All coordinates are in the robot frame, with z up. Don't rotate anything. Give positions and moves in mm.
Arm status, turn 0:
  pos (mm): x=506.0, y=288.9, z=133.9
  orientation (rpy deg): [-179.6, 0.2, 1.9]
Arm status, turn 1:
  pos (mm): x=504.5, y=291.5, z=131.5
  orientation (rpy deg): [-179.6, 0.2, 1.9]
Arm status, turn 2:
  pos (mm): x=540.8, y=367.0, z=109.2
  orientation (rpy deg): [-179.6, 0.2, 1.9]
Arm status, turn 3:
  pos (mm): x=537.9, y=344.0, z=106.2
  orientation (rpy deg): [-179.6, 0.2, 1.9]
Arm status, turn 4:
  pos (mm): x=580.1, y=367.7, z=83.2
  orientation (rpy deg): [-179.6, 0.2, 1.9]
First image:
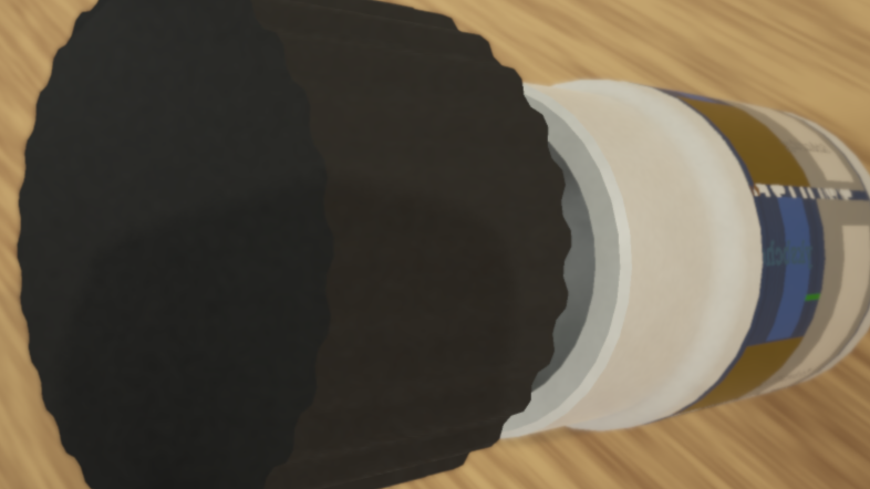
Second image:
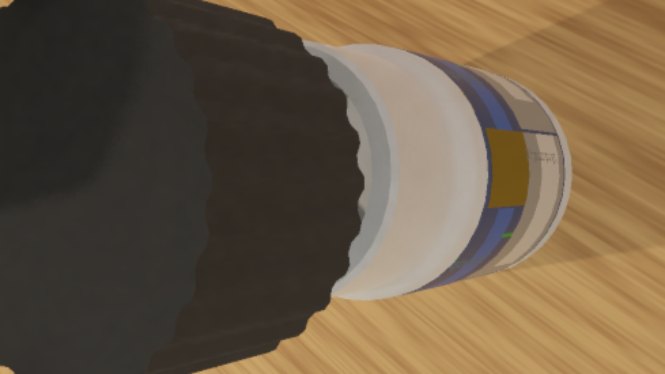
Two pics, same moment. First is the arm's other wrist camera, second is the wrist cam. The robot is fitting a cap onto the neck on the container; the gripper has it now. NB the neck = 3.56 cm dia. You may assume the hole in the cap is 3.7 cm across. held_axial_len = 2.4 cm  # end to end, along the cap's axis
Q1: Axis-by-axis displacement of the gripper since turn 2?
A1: x=39.3, y=0.7, z=-26.0
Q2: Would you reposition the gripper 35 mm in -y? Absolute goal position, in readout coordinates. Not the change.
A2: x=580.1, y=332.7, z=83.2
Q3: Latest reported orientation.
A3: [-179.6, 0.2, 1.9]
